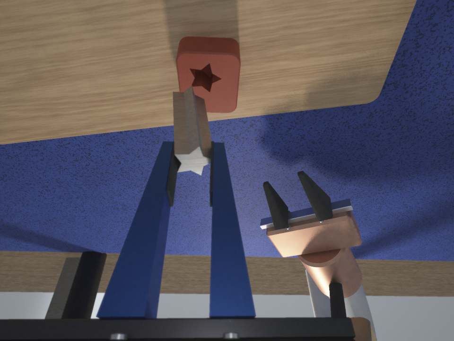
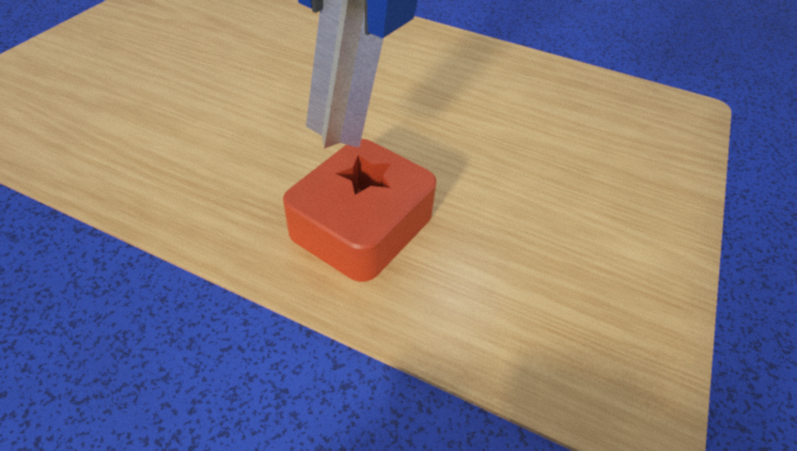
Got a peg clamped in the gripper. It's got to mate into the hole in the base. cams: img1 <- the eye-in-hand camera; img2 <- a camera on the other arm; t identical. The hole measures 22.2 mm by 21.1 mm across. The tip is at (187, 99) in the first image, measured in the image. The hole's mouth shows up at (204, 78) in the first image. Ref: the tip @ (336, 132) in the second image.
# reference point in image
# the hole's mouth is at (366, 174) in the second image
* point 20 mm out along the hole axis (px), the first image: (203, 97)
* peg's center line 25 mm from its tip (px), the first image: (189, 123)
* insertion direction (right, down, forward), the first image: [-0.01, -0.80, 0.60]
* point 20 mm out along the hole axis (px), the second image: (366, 131)
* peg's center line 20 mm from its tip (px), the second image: (344, 83)
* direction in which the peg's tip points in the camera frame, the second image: [-0.22, 0.65, 0.72]
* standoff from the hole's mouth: 17 mm
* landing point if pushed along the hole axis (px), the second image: (337, 169)
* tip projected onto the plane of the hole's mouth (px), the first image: (189, 83)

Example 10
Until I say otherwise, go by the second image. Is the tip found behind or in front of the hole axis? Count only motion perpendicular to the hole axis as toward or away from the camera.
behind

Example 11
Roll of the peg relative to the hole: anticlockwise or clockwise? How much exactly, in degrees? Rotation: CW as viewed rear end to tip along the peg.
0°

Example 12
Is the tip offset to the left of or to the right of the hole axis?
left

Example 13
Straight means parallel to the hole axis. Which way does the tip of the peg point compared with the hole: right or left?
Left

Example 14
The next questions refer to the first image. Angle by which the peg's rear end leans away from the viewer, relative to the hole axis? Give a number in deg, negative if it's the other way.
-7

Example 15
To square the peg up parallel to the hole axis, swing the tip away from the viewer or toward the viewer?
toward

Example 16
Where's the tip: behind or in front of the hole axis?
behind

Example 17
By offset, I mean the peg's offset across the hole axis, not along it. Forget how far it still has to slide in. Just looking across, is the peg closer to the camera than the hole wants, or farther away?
farther away
